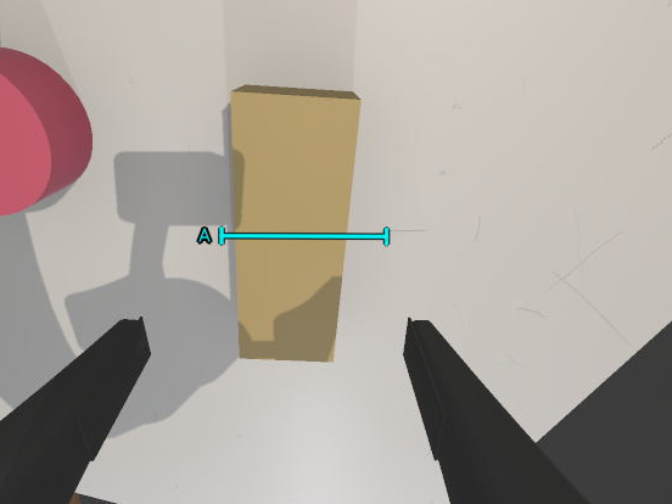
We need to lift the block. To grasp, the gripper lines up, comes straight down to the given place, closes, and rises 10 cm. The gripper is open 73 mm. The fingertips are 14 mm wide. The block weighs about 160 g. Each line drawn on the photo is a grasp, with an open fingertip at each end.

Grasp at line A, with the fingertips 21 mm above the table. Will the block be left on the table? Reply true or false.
false
